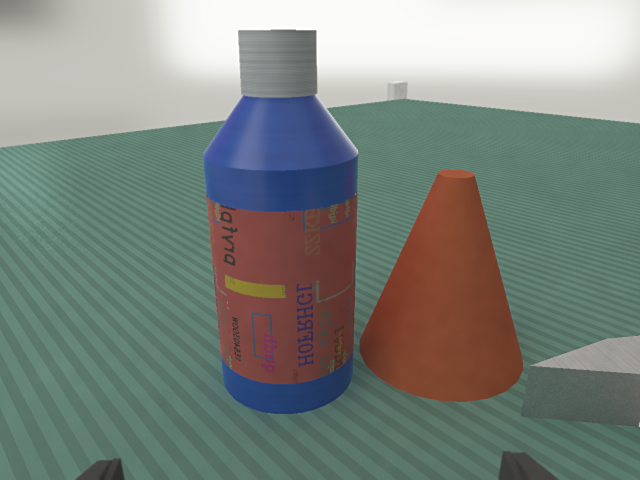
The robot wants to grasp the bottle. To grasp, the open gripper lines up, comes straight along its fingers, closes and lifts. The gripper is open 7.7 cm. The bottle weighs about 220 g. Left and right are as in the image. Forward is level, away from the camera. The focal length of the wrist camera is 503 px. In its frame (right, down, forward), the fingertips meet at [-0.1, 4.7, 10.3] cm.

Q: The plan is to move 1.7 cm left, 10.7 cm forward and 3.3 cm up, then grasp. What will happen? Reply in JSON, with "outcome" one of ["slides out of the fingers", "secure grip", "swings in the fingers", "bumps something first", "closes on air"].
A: {"outcome": "secure grip"}

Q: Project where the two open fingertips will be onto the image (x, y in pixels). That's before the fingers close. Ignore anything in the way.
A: [169, 177] and [373, 175]

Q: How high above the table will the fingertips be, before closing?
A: 9.3 cm

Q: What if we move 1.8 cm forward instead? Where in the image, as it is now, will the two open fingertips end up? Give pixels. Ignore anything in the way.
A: [151, 410] and [474, 404]

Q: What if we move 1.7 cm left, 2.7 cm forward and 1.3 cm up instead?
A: [85, 344] and [400, 339]

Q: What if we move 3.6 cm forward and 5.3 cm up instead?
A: [146, 174] and [477, 171]
